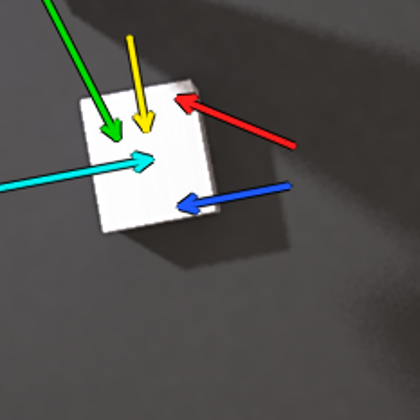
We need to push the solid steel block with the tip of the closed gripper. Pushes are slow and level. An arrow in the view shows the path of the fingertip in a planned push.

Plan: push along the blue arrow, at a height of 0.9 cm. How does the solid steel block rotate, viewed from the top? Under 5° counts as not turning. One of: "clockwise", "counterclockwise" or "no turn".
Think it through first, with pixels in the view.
The push goes from (288, 185) to (180, 206).
In the view, it goes mostly left.
The center of mass is at (152, 158).
The push's line passes below the center of mass.
Pushing left, below the center of mass, turns it clockwise.
Answer: clockwise
